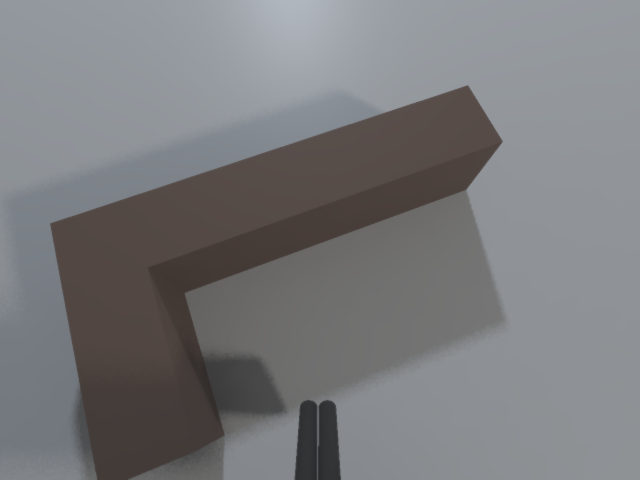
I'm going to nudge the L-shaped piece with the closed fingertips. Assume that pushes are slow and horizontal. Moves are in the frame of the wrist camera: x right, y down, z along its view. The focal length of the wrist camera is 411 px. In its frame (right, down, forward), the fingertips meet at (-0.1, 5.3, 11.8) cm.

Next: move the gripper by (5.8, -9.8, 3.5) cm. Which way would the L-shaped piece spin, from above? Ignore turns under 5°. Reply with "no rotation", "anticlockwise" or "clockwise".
anticlockwise

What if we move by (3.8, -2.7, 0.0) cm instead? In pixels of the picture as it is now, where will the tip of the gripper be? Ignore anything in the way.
(450, 330)
